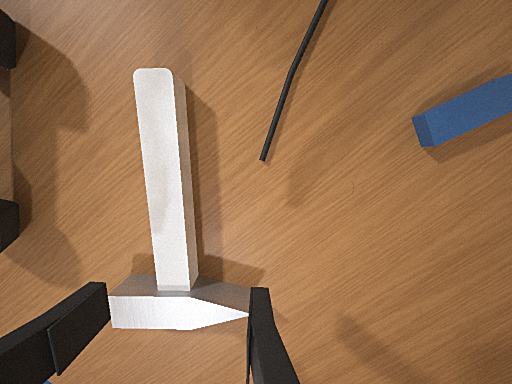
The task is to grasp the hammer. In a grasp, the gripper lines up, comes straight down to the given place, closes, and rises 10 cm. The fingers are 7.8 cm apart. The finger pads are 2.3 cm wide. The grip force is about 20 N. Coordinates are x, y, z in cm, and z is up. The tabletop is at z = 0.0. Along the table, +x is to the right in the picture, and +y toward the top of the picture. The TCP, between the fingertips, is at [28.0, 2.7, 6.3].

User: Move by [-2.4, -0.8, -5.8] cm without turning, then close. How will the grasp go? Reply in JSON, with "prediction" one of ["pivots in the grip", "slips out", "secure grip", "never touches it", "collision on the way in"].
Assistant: {"prediction": "secure grip"}

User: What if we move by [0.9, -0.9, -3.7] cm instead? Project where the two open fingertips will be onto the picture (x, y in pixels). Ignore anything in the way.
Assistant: [160, 274] and [266, 278]

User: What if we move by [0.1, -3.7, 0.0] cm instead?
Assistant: [119, 356] and [252, 361]

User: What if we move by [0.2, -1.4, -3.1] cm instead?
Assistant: [147, 286] and [256, 289]

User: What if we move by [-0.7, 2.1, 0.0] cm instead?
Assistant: [91, 265] and [237, 270]

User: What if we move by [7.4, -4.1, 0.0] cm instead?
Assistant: [243, 366] and [380, 371]

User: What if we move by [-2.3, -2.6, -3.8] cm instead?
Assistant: [121, 293] and [223, 297]
